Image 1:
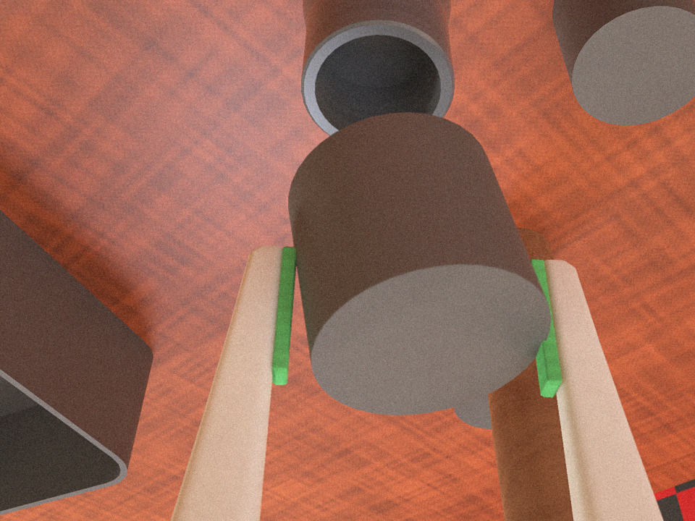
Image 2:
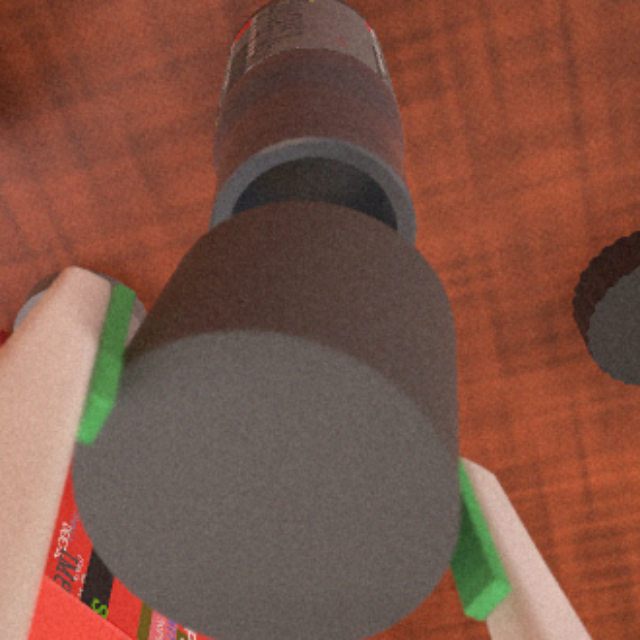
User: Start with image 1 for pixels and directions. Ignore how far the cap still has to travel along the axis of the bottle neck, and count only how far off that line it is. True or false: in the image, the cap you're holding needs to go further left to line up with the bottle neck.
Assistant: True

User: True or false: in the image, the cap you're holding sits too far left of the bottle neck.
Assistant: False

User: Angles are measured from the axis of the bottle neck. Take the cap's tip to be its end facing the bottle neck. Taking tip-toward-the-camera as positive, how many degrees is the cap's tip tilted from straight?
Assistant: 2 degrees

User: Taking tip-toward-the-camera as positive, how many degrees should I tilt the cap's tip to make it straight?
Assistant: -2 degrees

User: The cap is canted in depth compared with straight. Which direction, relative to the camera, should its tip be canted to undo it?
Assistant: Away from the camera

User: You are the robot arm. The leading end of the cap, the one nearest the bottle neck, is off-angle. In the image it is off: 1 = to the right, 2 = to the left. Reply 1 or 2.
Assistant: 2

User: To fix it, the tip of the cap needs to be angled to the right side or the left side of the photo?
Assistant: It needs to be angled to the right side.

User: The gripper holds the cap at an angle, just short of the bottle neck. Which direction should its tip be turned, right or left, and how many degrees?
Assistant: Right, 10 degrees
